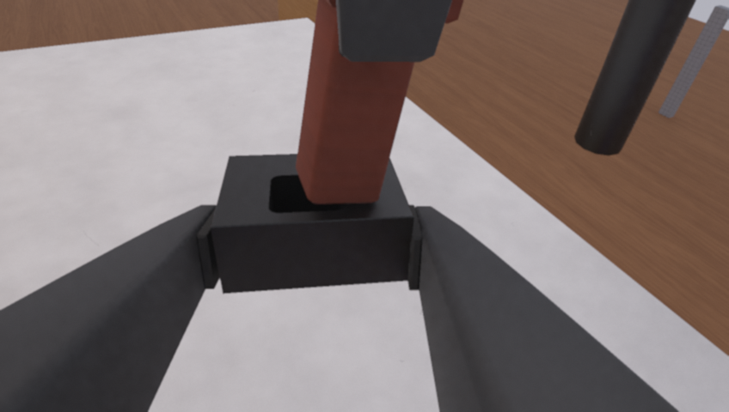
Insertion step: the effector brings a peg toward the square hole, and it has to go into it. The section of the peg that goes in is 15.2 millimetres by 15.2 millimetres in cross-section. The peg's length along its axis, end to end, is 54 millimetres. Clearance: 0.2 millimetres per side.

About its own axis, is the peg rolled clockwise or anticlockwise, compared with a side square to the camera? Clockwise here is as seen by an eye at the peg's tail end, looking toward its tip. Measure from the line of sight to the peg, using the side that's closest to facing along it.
anticlockwise
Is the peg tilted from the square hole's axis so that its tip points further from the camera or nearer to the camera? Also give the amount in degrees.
further, 2 degrees
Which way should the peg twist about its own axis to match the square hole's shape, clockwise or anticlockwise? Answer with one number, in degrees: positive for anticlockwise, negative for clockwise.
-11
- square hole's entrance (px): (306, 191)
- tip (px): (335, 185)
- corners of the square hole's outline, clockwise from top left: (270, 175), (340, 173), (347, 209), (267, 213)
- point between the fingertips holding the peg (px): (369, 36)
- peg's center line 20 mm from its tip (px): (353, 96)
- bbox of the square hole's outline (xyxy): [267, 173, 347, 213]
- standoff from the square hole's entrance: 0.0016 m
